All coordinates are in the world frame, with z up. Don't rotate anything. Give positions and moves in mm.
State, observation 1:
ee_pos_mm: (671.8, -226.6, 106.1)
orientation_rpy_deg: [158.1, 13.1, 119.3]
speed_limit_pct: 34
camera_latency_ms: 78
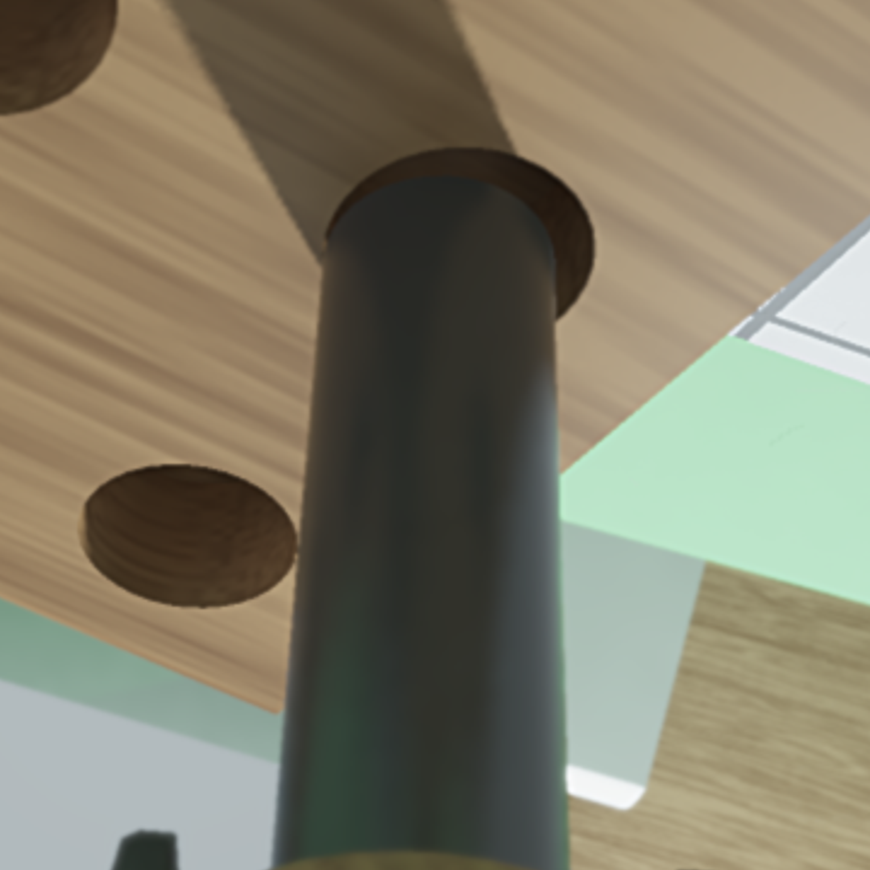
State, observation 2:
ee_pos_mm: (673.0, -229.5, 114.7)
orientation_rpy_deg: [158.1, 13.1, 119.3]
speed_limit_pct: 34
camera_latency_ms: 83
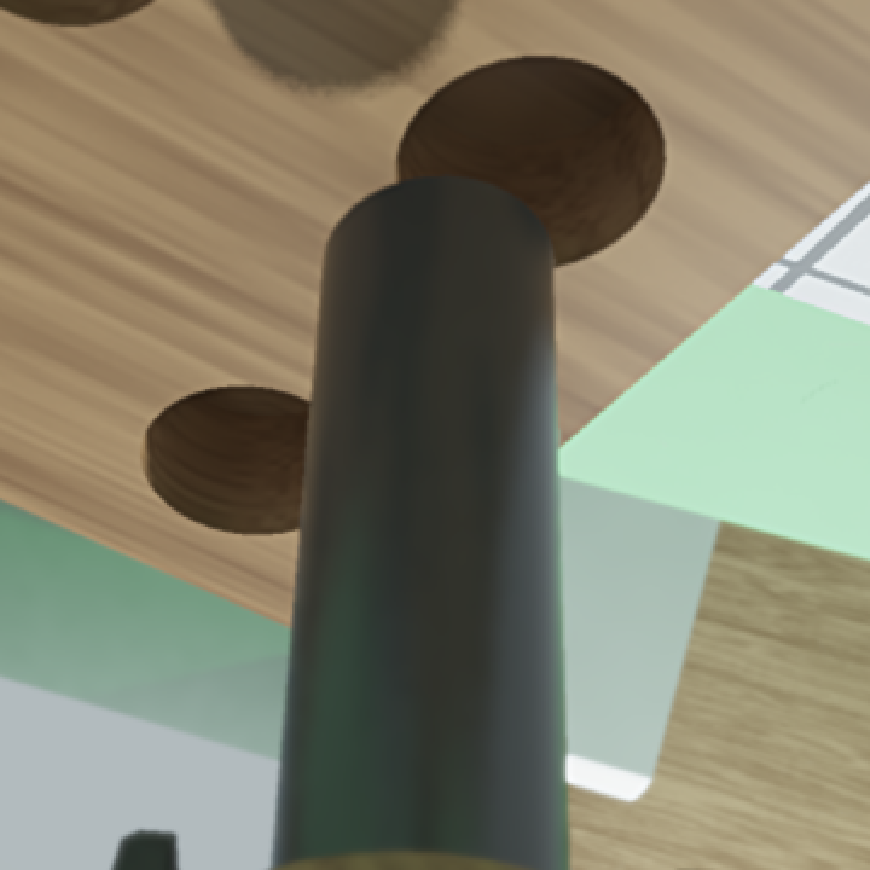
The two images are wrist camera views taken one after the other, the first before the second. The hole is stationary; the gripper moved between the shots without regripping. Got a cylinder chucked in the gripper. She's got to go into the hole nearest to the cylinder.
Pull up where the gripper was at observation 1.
(671.8, -226.6, 106.1)
